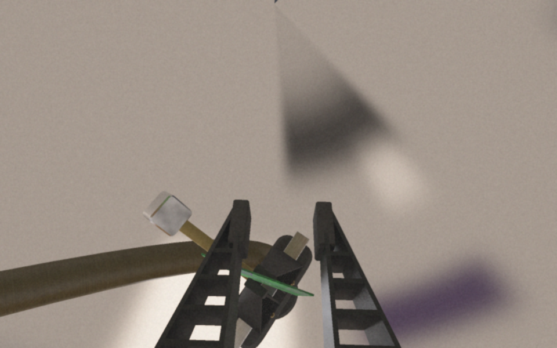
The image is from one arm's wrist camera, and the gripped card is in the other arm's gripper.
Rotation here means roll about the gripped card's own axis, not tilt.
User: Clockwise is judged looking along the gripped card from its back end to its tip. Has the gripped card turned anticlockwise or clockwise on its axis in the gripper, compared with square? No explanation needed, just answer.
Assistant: clockwise

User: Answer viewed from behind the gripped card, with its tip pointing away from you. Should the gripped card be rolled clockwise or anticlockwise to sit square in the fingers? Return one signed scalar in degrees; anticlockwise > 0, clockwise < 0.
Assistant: 15.6

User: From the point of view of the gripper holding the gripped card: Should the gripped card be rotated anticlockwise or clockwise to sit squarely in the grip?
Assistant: anticlockwise

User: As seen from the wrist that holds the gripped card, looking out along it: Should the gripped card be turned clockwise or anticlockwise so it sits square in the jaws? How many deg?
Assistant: 15.6 degrees anticlockwise
